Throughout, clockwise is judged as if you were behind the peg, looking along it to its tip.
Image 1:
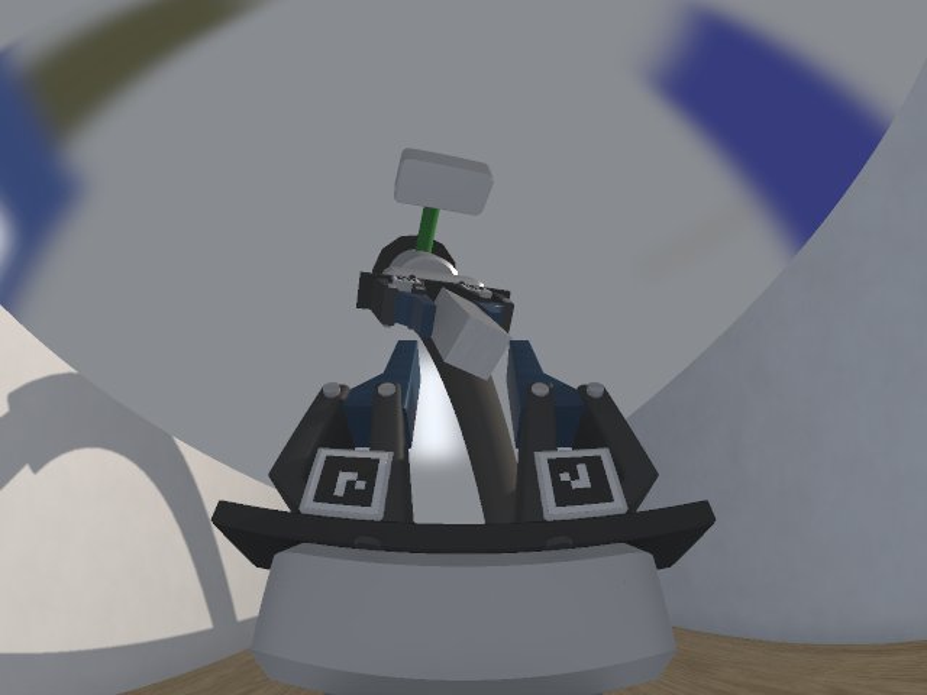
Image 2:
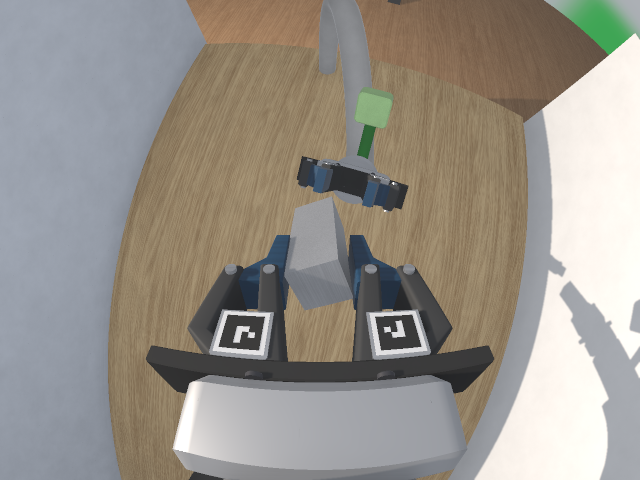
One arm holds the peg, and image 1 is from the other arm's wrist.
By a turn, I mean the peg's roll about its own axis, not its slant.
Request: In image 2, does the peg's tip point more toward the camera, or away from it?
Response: Away

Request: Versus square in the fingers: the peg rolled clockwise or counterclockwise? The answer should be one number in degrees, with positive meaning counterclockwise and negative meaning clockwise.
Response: 20
